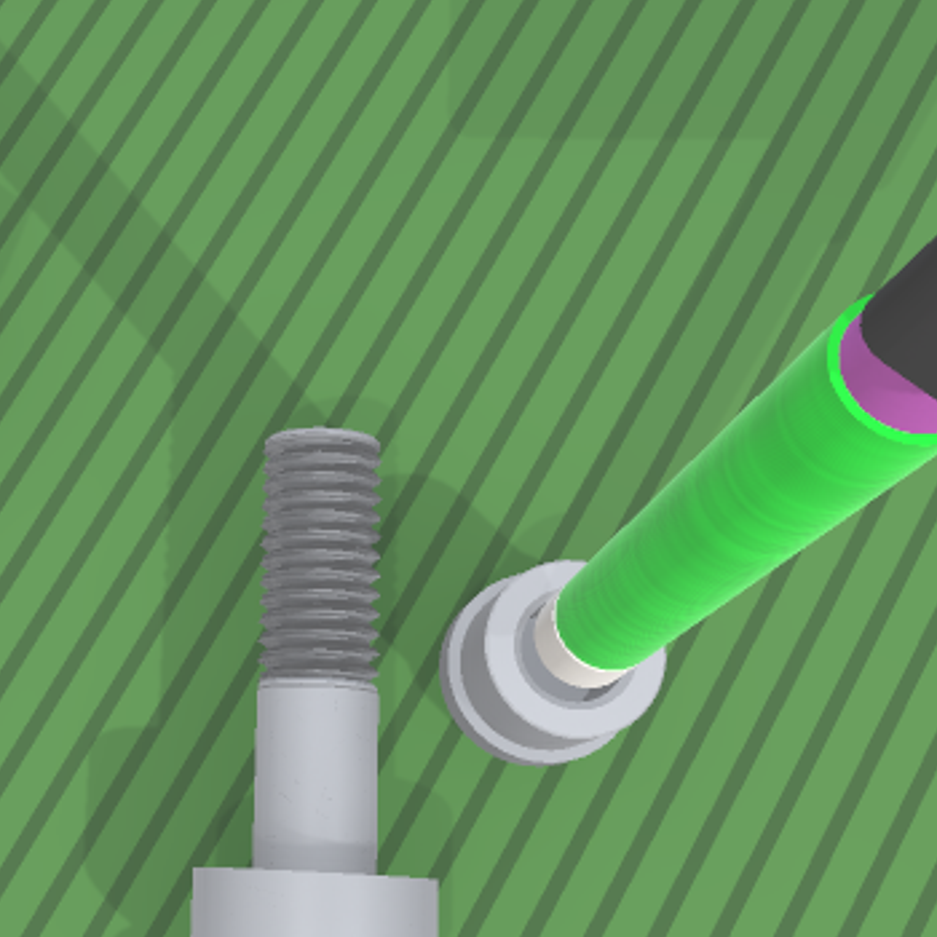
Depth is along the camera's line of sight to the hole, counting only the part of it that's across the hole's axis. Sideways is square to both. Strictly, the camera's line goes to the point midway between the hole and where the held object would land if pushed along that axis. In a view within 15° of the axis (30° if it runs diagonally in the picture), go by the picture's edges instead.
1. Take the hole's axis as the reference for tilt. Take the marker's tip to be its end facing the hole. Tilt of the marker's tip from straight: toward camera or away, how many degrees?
Toward, 4°
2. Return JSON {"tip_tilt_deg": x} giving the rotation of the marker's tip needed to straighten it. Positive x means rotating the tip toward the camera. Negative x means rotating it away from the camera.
{"tip_tilt_deg": -4}
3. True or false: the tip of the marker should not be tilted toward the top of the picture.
False
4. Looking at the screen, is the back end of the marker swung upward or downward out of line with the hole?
upward
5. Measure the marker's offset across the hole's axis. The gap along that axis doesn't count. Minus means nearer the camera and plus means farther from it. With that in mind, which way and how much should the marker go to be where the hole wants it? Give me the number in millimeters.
+2.0 mm
